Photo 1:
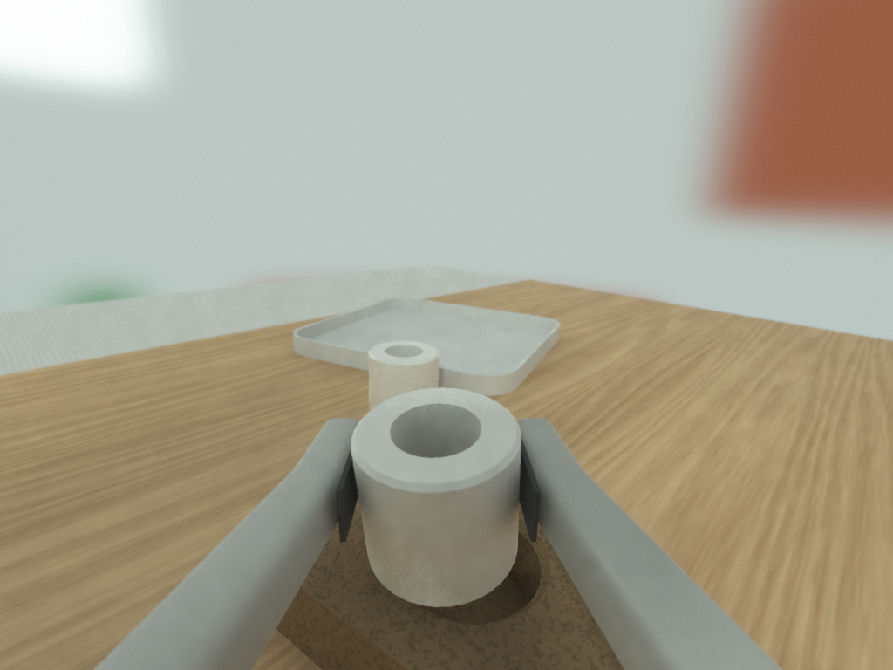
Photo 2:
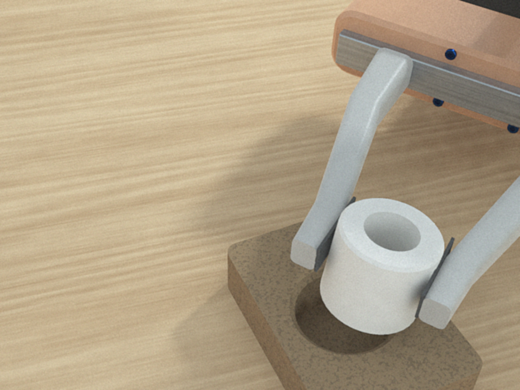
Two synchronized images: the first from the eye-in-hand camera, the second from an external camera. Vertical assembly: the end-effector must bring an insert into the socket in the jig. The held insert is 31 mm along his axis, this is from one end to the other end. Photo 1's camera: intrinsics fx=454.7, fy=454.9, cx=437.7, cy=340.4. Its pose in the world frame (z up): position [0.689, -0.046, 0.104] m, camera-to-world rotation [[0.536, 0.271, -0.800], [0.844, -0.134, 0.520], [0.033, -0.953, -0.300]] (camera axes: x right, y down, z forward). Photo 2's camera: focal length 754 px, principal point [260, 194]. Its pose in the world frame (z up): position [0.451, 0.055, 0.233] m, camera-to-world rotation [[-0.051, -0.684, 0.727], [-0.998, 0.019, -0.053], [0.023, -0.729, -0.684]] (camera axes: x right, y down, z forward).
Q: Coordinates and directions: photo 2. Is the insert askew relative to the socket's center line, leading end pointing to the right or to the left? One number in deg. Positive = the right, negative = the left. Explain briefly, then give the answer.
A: Leading end at [369, 295]
30 mm back along its center line: [391, 232]
If it were straight, that would be at [380, 235]
The difference has a component of 10.6 px to the right
At about 3.14 px/mm, that's 10.6 / 3.14 = 3.4 mm
Its back end leans asin(3.4 / 30) = 7° that way, so its leading end points to the left
Answer: -7

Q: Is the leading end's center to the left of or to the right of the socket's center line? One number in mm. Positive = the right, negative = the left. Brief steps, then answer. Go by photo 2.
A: Leading end at [369, 295], socket at [345, 308]
Gap along the axis ≈ 7.8 mm
Pushed straight in, it lands at [366, 309]
Its miss has a component of 21.3 px to the right
Scale that way ≈ 2.84 px/mm
Offset = 21.3 / 2.84 = 7.5 mm
Answer: +7.5

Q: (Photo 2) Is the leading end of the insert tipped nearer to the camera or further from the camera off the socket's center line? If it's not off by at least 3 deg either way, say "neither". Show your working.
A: If it were straight, the insert would be seen about 40° from end-on
It's seen about 46° from end-on
Its back end leans 46 - 40 = 6° further from the camera, so its leading end points nearer to the camera
Answer: Nearer
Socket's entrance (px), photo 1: [468, 552]
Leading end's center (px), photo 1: [442, 536]
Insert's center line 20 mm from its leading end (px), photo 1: [438, 468]
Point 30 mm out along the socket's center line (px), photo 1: [475, 445]
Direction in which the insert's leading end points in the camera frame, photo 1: [0.05, 0.91, 0.41]
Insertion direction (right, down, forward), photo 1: [-0.03, 0.95, 0.30]
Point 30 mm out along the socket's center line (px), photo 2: [354, 251]
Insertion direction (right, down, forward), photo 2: [-0.02, 0.73, 0.68]
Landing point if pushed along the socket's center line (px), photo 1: [441, 563]
